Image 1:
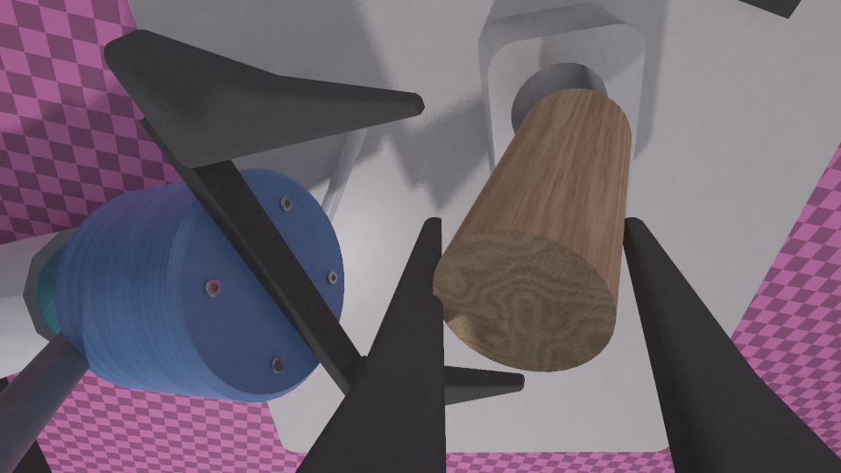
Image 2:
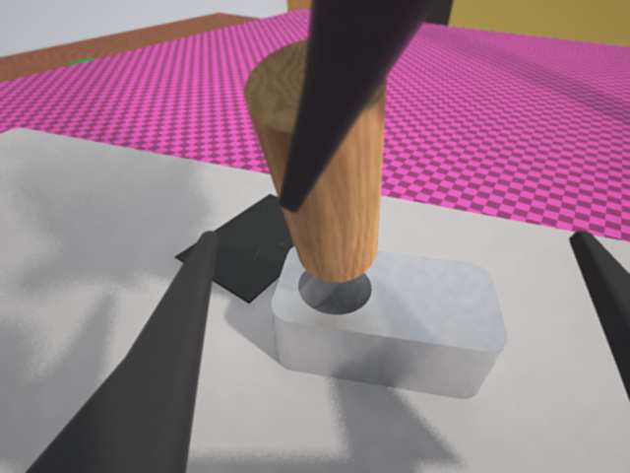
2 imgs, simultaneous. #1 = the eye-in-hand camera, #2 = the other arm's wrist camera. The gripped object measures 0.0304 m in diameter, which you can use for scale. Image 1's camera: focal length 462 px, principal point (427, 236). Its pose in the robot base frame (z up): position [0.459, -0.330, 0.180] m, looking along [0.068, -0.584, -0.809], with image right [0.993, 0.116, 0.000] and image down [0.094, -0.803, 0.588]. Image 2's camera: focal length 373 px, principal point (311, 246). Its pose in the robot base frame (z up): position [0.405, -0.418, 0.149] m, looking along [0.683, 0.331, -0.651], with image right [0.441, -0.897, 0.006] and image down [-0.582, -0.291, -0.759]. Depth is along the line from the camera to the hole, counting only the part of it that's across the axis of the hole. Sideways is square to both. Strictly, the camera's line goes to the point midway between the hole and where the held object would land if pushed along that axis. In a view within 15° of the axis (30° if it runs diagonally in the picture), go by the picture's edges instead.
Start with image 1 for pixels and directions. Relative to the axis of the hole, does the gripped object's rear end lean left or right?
left

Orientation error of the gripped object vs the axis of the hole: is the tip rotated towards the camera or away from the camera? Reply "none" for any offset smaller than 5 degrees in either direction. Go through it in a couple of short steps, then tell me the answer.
Tip at (573, 142)
50 mm back along its center line: (541, 237)
If it were straight, that would be at (638, 249)
The difference has a component of 44.7 px towards the camera
At about 3.89 px/mm, that's 44.7 / 3.89 = 11.5 mm
Its rear end leans asin(11.5 / 50) = 13° that way, so its tip points away from the camera
Answer: away

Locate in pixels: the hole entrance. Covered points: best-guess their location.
(559, 111)

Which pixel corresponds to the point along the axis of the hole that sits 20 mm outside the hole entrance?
(574, 137)

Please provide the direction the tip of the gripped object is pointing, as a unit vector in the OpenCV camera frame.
[0.37, -0.54, 0.76]

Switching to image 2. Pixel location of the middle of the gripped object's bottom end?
(336, 245)

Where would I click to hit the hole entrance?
(334, 285)

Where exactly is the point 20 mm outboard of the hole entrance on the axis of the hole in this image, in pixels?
(337, 250)

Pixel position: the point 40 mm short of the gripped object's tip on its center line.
(327, 177)

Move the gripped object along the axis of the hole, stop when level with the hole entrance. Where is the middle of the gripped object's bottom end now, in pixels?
(334, 287)

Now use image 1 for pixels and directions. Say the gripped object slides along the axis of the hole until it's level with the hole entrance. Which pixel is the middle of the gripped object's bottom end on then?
(555, 111)
